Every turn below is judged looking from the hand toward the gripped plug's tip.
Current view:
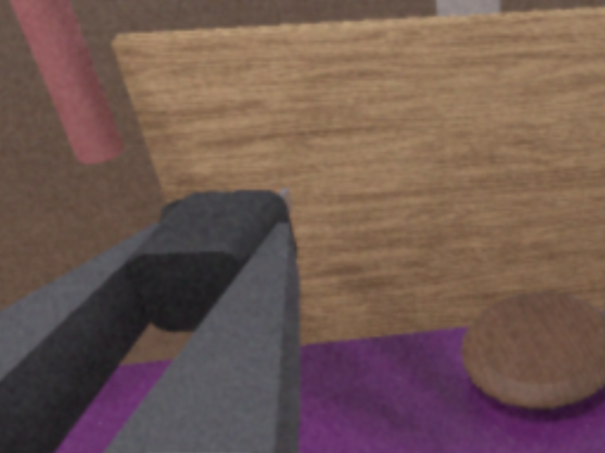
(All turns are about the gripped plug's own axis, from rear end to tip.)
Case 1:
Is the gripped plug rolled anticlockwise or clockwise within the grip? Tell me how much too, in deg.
Anticlockwise, 2.6°
